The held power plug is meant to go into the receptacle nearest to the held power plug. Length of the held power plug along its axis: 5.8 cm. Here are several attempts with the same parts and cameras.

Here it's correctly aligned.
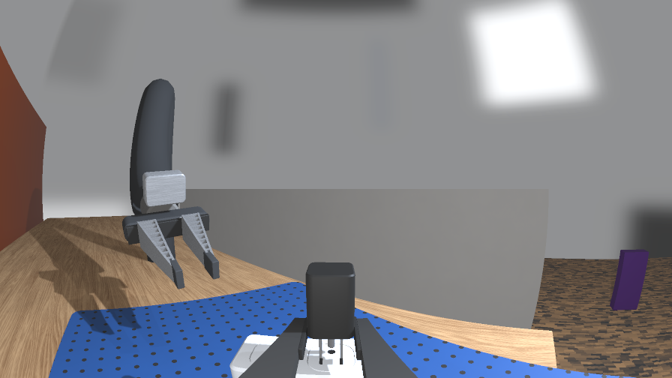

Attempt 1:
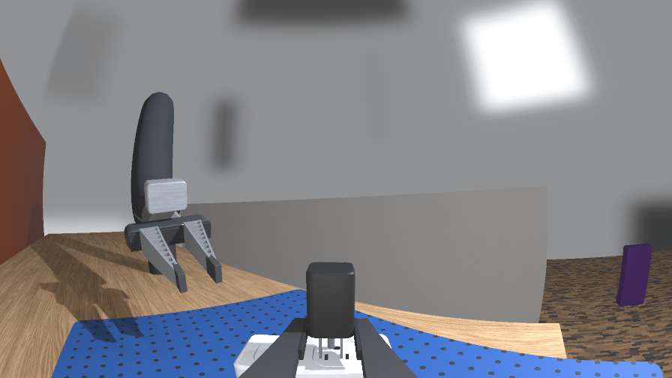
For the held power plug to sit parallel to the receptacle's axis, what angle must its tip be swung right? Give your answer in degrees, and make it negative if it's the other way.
2

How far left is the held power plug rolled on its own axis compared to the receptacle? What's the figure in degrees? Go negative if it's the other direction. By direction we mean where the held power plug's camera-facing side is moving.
0

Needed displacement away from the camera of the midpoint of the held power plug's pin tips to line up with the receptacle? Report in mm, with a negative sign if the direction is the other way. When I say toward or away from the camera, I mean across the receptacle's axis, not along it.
0

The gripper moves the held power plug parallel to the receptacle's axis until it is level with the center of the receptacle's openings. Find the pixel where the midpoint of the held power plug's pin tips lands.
(331, 352)

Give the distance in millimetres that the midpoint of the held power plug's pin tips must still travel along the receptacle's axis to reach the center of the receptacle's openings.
0 mm

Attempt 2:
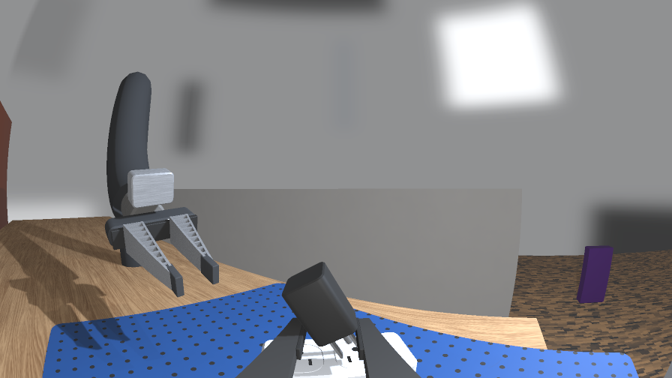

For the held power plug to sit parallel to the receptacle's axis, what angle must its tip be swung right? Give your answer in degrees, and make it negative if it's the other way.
-28

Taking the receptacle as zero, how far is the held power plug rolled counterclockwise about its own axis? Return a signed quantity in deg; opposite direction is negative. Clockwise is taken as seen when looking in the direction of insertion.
-8

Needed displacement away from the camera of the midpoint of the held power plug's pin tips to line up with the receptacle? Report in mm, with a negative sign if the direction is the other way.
2

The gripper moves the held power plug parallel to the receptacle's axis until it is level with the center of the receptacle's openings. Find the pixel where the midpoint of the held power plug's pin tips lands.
(350, 354)

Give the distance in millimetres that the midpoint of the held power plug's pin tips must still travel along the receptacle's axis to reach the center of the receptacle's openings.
6 mm

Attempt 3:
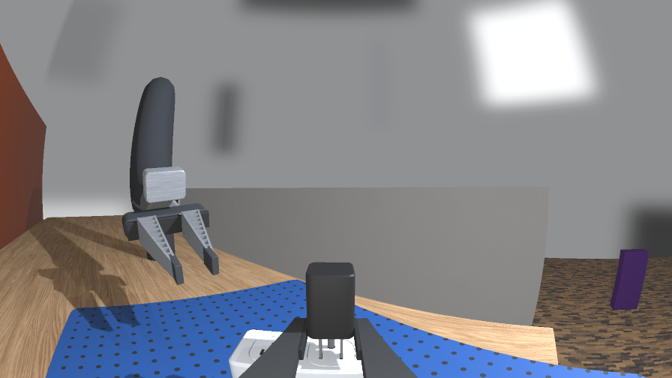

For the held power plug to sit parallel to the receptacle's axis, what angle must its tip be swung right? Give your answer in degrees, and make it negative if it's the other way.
0

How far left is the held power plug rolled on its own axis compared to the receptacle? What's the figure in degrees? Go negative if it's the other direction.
0

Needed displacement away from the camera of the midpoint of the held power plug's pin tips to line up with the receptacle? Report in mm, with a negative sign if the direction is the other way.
0

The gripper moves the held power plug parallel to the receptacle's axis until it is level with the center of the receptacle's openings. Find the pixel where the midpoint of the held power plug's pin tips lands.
(331, 351)

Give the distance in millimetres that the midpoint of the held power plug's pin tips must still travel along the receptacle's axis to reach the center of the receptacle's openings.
0 mm

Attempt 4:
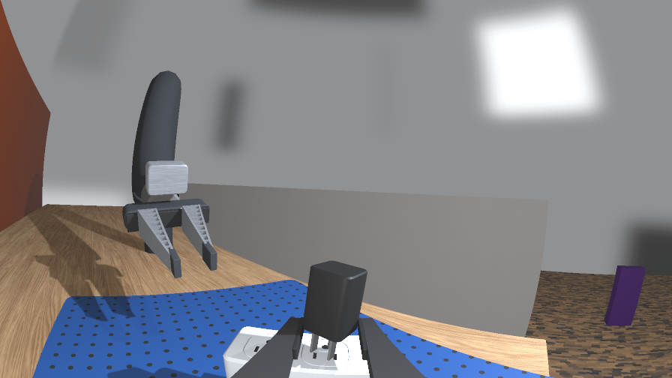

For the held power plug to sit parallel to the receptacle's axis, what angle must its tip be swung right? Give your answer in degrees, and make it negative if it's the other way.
6

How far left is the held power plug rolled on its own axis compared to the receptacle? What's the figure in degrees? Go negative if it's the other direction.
30

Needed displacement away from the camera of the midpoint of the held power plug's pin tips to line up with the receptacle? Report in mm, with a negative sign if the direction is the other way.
2

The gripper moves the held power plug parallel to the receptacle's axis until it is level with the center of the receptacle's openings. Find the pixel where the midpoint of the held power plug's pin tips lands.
(325, 353)

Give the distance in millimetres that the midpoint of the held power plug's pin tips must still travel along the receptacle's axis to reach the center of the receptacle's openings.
2 mm

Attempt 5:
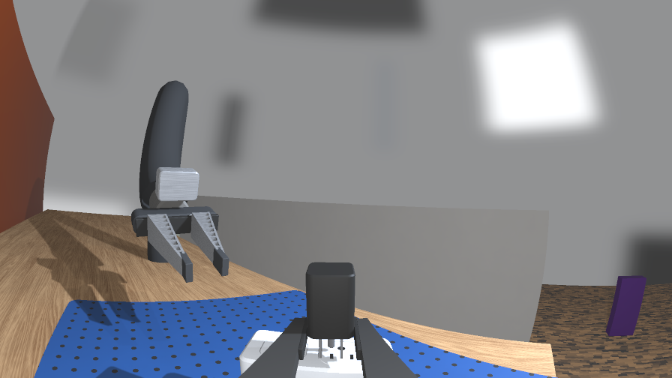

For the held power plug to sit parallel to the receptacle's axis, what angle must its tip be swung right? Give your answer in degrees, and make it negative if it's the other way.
-3

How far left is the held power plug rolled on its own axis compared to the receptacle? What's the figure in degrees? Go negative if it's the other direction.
0

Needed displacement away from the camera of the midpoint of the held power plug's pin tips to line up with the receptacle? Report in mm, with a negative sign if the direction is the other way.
3

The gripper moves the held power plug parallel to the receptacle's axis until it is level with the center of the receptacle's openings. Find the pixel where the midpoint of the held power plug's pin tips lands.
(331, 354)

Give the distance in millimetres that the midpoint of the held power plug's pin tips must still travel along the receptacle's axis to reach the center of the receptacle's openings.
2 mm

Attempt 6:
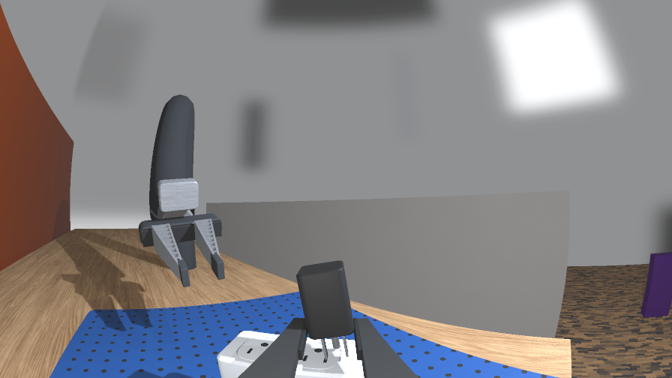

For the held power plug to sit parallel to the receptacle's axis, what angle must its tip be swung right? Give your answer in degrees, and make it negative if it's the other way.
-9

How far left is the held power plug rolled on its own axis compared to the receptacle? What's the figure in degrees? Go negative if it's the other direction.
-6

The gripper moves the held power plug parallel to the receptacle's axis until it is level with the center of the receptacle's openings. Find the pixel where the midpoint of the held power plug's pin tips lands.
(337, 354)

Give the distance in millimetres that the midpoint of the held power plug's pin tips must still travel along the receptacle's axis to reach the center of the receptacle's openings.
2 mm
